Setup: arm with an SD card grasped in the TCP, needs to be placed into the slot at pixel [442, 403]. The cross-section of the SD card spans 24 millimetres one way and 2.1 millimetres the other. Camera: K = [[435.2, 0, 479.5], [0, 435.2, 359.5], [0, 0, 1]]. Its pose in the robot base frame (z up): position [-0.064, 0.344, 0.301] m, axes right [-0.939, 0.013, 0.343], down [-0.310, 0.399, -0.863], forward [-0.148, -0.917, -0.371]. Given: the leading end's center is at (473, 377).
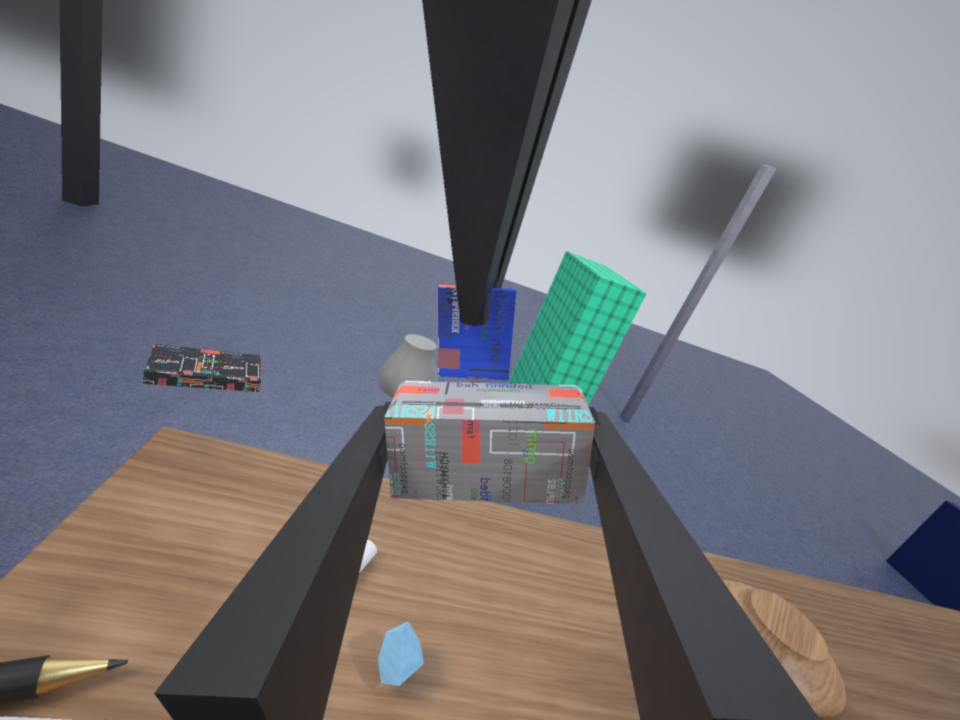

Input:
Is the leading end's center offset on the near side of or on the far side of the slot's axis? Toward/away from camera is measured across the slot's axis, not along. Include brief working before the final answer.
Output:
Leading end at (473, 377), slot at (442, 403)
Gap along the axis ≈ 0.6 mm
Pushed straight in, it lands at (473, 378)
Its miss has a component of 24.5 px to the far side
Scale that way ≈ 1.37 px/mm
Offset = 24.5 / 1.37 = 17.9 mm
=> far side
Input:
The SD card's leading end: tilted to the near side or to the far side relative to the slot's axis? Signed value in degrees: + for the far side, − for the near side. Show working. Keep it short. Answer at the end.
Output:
If it were straight, the SD card would be seen about 66° from end-on
It's seen about 59° from end-on
Its rear end leans 66 - 59 = 7° to the near side, so its leading end points to the far side
=> 7
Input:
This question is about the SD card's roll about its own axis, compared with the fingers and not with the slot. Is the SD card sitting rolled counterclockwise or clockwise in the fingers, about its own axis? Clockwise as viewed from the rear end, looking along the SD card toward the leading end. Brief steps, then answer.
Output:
Across its leading end, its midline runs from (438, 375) to (508, 379)
Square in the fingers, that would run from (441, 370) to (507, 384)
So it's rolled about 17° counterclockwise
=> counterclockwise
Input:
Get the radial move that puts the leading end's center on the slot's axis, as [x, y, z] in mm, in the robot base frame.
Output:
[9.1, 18.2, -2.7]
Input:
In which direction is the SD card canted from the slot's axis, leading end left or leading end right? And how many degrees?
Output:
left, 1°
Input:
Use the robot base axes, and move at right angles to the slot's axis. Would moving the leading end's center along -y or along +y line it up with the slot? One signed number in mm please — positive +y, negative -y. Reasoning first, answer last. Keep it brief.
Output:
Move right ≈ -10.1 mm, along [-0.94, -0.03, 0.33]
Move to the far side ≈ -17.9 mm, along [0.02, -1.00, -0.03]
y: -10.1 × -0.03 + -17.9 × -1.0 = 18.2 mm
=> 18.2
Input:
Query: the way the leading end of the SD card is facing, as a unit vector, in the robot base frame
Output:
[-0.30, -0.09, -0.95]
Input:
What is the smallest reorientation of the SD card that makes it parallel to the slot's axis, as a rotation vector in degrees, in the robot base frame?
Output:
[6, 2, -2]
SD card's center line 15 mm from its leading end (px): (475, 337)
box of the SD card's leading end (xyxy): [438, 373, 508, 380]
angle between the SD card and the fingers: 4°
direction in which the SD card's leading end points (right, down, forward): [-0.04, 0.88, 0.48]
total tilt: 7°
